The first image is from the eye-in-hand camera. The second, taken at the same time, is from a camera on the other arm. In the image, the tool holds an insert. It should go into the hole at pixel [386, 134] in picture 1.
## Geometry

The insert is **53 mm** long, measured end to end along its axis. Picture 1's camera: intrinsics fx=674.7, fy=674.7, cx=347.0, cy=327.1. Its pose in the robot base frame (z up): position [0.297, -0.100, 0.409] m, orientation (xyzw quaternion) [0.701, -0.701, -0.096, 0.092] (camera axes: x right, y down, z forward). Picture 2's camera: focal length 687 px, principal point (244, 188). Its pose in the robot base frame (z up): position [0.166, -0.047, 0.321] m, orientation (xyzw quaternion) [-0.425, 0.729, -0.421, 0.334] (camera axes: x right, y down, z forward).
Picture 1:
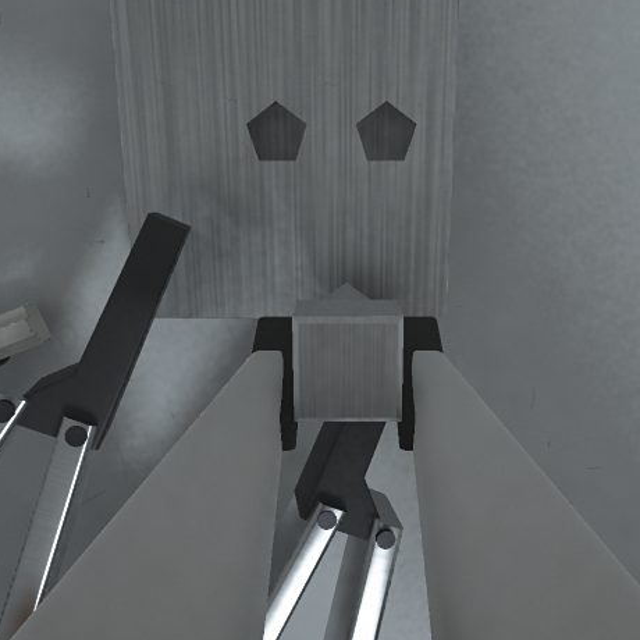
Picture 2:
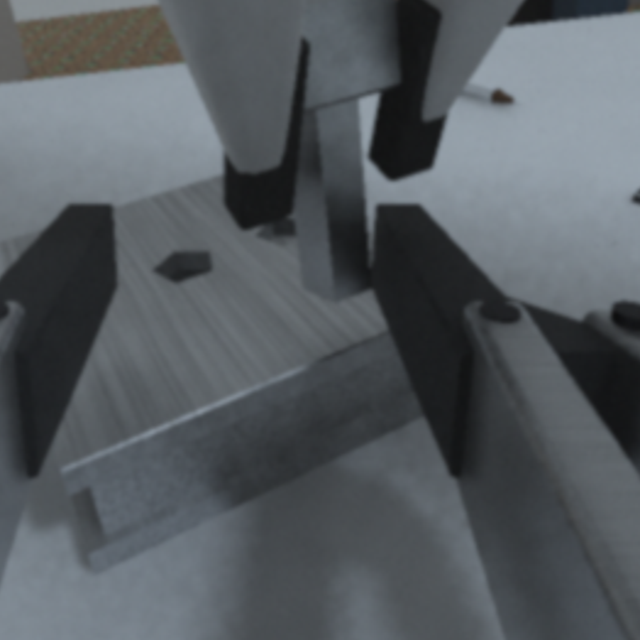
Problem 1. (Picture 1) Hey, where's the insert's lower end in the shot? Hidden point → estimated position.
(346, 308)

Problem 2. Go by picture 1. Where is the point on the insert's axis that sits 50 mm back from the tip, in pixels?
(347, 367)

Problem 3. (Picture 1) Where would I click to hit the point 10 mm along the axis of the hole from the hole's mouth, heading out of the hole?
(388, 133)

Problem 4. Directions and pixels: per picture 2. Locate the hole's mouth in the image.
(285, 230)

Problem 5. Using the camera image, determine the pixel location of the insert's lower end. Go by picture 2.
(338, 285)

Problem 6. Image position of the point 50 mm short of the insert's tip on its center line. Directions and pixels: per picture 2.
(311, 3)

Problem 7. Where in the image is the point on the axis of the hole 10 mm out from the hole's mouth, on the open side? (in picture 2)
(281, 193)

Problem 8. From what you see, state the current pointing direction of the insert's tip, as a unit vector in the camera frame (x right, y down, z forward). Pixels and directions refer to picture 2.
[0.13, 0.91, 0.38]

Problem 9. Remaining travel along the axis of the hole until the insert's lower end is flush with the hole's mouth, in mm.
10.1 mm

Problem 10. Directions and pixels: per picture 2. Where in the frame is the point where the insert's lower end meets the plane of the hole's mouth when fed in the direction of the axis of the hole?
(341, 330)

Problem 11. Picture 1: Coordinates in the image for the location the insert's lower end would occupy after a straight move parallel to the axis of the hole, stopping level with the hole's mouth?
(346, 299)

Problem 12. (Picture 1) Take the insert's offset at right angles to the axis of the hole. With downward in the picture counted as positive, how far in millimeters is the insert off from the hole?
+40.6 mm

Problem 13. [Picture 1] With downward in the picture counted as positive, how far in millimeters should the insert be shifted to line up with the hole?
-40.6 mm

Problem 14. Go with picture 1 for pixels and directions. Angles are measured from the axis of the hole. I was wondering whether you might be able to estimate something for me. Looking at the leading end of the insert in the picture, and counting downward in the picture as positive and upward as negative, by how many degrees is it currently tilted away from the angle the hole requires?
+2.3°

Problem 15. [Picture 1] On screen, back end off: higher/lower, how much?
Higher, 2.3°

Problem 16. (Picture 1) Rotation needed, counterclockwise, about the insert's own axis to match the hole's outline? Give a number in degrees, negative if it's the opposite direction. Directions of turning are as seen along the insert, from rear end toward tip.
0.0

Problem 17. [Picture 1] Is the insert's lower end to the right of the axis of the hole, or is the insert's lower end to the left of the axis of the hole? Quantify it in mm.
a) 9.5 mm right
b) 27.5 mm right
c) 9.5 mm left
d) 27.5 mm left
c

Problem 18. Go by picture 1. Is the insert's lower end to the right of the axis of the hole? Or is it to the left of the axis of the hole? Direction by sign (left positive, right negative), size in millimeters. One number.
+9.5
